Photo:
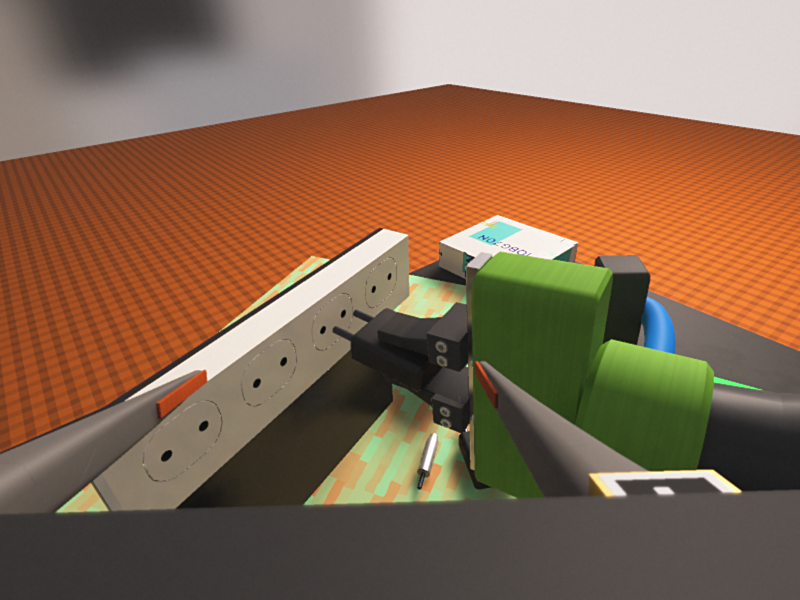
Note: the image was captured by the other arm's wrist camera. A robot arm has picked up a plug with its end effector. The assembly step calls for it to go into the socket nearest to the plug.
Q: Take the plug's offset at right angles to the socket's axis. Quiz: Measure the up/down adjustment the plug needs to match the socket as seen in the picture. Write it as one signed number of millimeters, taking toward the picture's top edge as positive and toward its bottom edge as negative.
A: -3 mm
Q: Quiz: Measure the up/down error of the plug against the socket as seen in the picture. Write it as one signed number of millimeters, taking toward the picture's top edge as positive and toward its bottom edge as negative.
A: +3 mm
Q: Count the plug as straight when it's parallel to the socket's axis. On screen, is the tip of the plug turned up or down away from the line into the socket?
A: up
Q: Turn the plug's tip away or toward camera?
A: away
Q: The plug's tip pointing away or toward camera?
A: toward
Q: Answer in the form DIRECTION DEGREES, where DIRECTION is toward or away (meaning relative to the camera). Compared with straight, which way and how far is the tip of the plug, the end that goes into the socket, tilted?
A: toward 4
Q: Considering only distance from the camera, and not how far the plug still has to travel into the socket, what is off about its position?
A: It is too close to the camera
